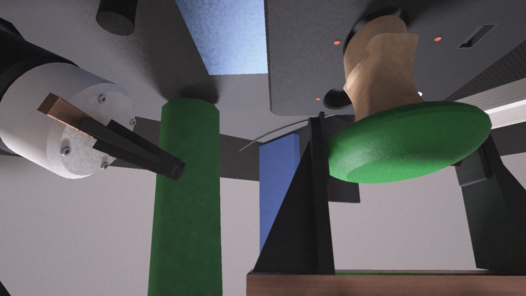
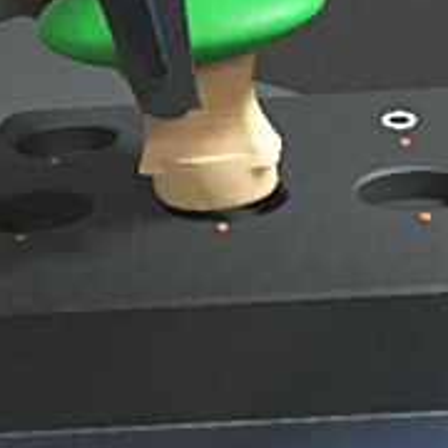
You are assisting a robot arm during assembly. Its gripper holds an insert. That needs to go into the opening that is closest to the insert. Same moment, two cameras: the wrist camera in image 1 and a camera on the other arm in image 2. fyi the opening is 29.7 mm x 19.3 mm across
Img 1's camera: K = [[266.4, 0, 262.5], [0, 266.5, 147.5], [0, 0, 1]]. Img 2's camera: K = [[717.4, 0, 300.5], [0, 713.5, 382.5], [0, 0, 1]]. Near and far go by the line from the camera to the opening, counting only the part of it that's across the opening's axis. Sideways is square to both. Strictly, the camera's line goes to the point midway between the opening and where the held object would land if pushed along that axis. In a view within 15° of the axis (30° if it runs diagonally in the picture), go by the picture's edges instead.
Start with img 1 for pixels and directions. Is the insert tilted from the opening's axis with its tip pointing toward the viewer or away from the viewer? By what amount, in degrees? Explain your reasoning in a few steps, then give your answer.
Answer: If it were straight, the insert would be seen about 56° from end-on
It's seen about 53° from end-on
Its rear end leans 56 - 53 = 3° toward the viewer, so its tip points away from the viewer
Answer: away, 3 degrees

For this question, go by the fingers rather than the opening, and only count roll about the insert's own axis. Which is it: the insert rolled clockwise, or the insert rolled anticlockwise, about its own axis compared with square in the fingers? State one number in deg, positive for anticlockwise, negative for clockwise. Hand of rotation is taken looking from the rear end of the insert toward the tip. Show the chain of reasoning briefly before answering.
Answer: Across its tip, its midline runs from [347, 45] to [396, 46]
Square in the fingers, that would run from [347, 46] to [397, 44]
So it's rolled about 5° clockwise
Answer: -5

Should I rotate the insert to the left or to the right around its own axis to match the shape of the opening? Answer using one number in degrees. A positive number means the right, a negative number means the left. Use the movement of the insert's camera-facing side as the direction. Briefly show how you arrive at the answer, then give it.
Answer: Across its tip, its midline runs from [347, 45] to [396, 46]
Matched to the opening, that would run from [347, 46] to [397, 44]
So it's rolled about 4° to the right
Answer: -4

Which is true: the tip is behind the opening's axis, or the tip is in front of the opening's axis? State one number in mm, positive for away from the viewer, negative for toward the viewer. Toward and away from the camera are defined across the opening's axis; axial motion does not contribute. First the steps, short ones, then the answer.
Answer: Img 1: tip at [372, 45], opening at [373, 40]
Img 2: tip at [217, 189], opening at [225, 197]
Let g be the gap along the axis, d the offset away from img 1's camera, and s the offset to the right in img 1
s ≈ -0.8 mm
In img 1 it looks 1.6 mm out along the axis: 0.82 g + 0.57 d = 1.6
In img 2 it looks -1.6 mm across the axis (right is positive): 0.96 d - 0.28 s = -1.6
Solving: g = 3.3 mm, d = -1.9 mm
Answer: -1.9

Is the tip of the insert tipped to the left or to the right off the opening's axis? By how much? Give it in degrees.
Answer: left, 1 degree
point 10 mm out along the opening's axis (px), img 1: [377, 64]
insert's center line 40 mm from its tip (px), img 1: [389, 151]
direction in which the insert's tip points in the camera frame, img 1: [0.00, -0.94, 0.33]
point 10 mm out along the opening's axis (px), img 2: [220, 160]
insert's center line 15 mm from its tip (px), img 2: [205, 130]
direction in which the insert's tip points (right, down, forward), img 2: [0.11, 0.70, 0.71]
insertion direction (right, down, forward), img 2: [0.04, 0.70, 0.71]
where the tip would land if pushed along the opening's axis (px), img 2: [219, 201]
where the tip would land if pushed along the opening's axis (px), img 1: [371, 38]
